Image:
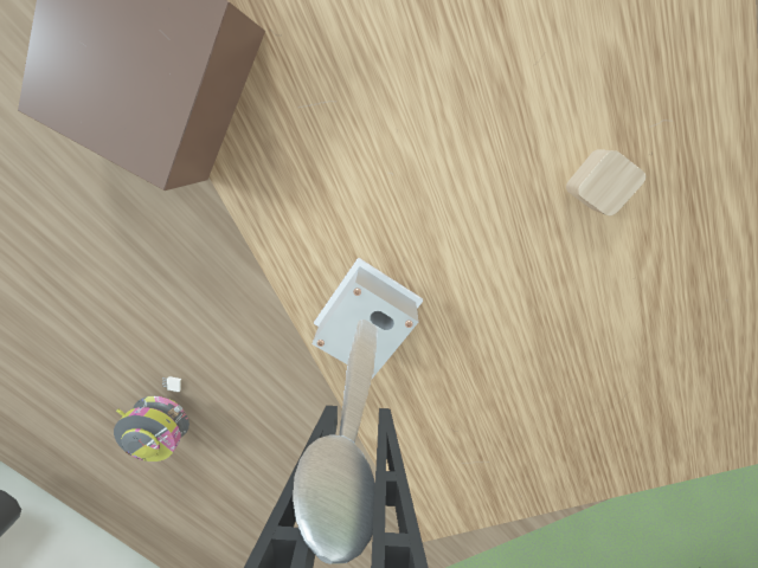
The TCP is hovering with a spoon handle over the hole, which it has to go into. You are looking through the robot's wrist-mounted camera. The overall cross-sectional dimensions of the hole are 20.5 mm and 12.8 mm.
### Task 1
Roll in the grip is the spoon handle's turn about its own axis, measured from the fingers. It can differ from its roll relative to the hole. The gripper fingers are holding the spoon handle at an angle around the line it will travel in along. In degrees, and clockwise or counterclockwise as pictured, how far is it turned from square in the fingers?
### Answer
31 degrees, clockwise

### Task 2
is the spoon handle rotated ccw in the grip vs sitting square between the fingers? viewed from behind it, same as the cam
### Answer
no

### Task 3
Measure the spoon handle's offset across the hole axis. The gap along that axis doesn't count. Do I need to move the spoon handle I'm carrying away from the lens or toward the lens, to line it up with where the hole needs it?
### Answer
I need to move it away from the lens.

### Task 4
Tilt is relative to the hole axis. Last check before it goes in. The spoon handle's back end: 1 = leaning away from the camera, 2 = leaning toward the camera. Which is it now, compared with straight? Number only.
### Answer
2

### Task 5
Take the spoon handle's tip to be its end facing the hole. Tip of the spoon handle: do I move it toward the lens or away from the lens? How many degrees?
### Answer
Toward the lens, 6°

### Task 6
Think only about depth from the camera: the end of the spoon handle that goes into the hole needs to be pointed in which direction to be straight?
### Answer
Toward the camera

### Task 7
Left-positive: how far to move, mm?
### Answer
-9.1 mm

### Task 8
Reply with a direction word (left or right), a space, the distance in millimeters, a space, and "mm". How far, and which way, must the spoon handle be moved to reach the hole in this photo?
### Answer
right 9.1 mm
